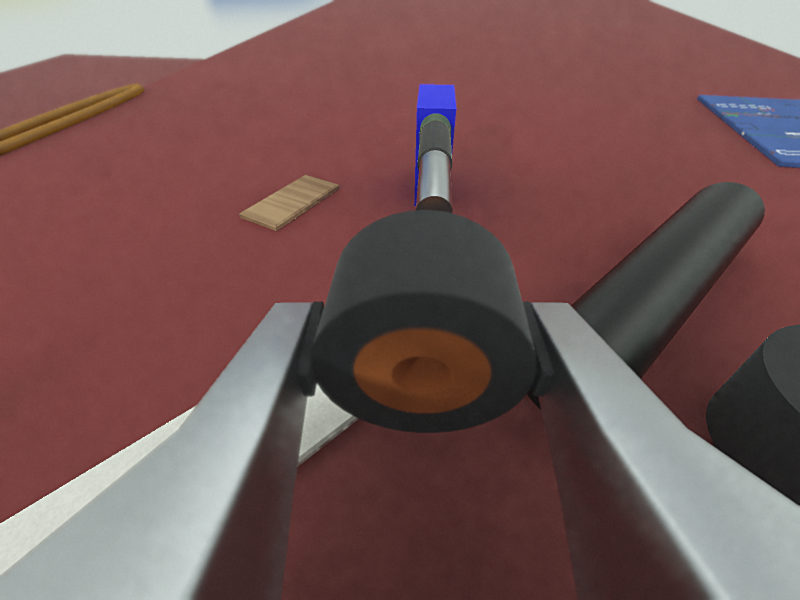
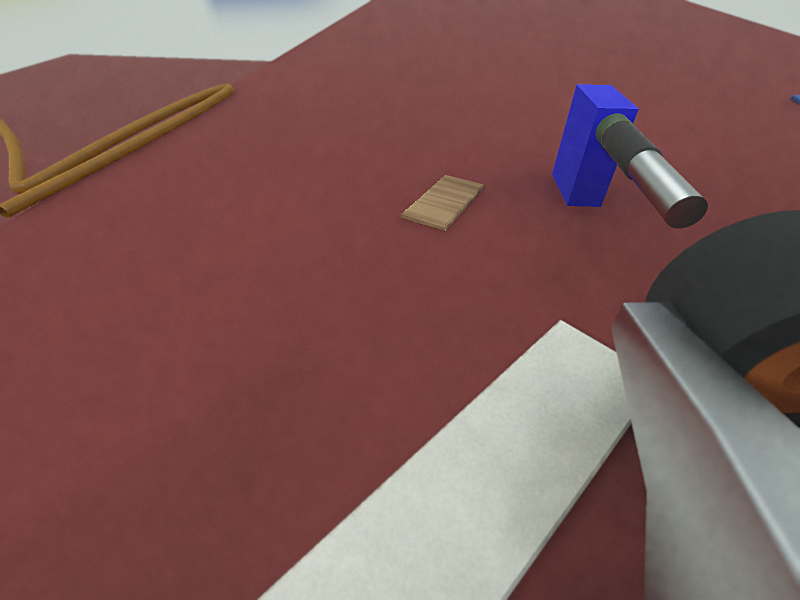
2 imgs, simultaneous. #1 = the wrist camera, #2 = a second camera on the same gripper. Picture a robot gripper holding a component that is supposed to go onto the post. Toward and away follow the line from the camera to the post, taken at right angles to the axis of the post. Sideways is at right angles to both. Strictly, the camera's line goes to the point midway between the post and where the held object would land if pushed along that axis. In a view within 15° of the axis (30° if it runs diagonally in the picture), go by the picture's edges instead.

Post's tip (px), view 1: [434, 212]
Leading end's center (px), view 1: [423, 286]
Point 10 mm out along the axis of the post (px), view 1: [433, 236]
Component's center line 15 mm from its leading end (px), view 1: [422, 347]
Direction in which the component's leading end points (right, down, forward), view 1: [0.06, -0.67, 0.74]
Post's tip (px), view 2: [686, 212]
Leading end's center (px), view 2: [739, 286]
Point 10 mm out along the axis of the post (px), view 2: [707, 236]
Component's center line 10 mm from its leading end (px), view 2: [774, 325]
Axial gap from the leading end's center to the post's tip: 25.9 mm
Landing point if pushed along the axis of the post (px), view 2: [677, 214]
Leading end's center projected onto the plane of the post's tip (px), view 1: [426, 214]

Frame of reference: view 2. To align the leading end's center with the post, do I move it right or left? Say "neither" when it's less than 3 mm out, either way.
neither

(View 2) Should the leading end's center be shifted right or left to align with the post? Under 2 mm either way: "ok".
ok

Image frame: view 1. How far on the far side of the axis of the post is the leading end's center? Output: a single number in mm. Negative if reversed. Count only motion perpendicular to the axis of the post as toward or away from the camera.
0.4
